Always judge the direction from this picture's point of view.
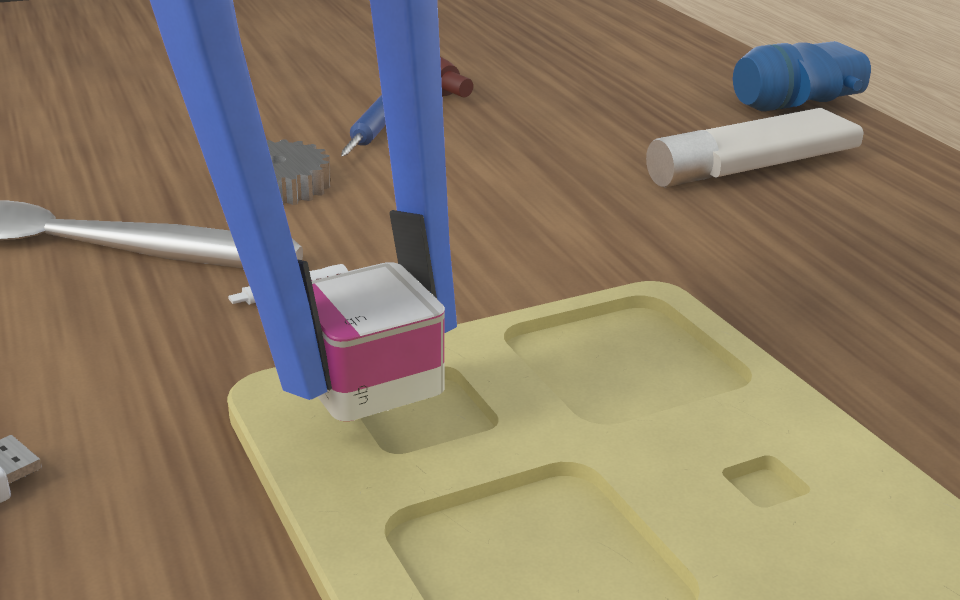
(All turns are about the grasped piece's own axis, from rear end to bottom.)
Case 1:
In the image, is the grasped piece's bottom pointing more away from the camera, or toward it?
away

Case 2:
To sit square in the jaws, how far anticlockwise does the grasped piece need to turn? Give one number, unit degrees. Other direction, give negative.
17

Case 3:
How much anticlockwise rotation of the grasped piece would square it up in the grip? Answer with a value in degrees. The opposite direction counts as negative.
17
